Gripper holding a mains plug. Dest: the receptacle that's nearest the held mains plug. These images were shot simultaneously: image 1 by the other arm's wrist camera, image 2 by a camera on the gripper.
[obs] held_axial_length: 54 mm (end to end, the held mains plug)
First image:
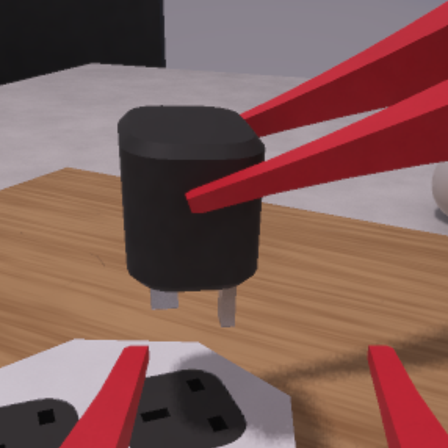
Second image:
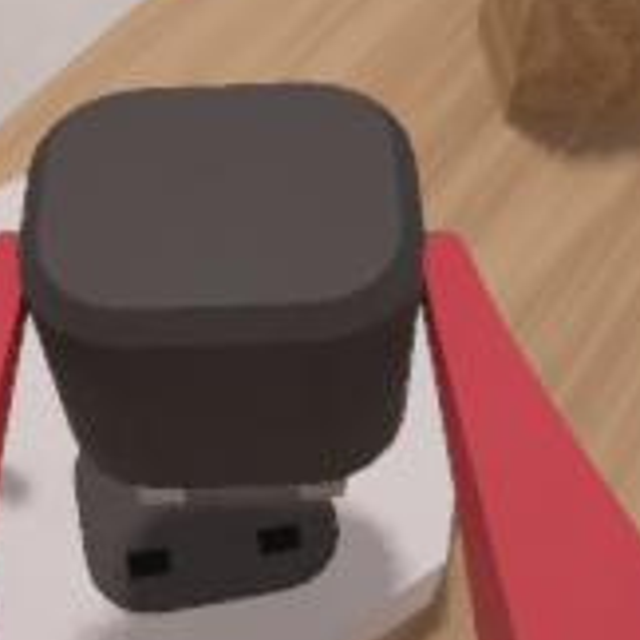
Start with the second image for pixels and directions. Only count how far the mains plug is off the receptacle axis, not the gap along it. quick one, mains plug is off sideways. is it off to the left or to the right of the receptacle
to the right
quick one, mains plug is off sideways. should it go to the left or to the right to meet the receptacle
to the left
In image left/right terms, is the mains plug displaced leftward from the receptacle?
No
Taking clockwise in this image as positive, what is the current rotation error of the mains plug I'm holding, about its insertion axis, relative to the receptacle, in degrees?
+11°
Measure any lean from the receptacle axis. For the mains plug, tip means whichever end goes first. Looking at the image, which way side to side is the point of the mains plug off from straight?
Right
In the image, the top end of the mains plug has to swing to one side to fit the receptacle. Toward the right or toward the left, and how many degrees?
Toward the right, 3°
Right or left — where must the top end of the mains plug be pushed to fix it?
It must be pushed to the right.
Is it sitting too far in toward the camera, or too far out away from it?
Too far in toward the camera
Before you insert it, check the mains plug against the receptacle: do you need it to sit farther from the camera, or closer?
Farther
